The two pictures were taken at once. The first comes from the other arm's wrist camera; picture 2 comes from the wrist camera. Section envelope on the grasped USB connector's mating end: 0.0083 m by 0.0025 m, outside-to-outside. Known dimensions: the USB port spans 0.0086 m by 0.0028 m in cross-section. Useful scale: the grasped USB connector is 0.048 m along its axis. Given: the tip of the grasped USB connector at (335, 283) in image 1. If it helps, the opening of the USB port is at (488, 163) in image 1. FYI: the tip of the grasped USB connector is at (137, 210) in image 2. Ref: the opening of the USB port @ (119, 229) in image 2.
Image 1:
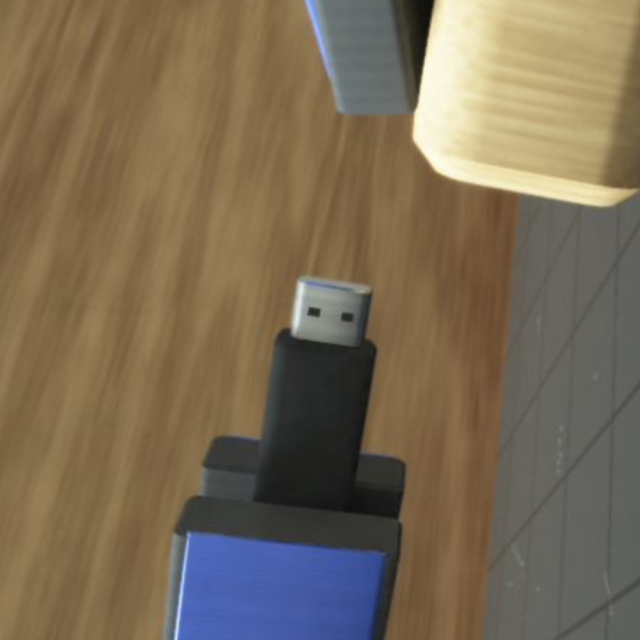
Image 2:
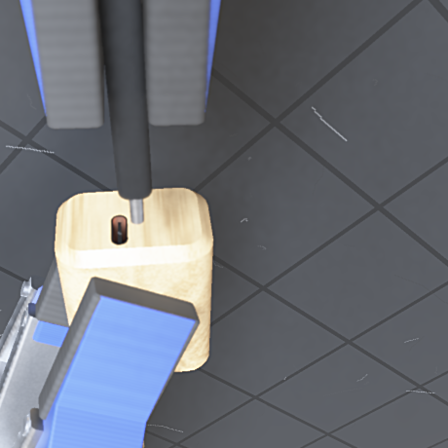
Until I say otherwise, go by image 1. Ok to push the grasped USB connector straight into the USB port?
No. Shift the grasped USB connector 14.0 mm to the right and 3.9 mm nearer to the camera. Then guide it straight in.
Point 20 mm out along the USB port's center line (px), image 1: (455, 336)
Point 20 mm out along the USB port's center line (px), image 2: (112, 153)
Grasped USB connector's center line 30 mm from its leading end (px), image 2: (124, 59)
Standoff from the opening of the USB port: 17.4 mm
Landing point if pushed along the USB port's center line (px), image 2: (141, 276)
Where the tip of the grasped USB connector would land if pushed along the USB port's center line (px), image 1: (358, 130)
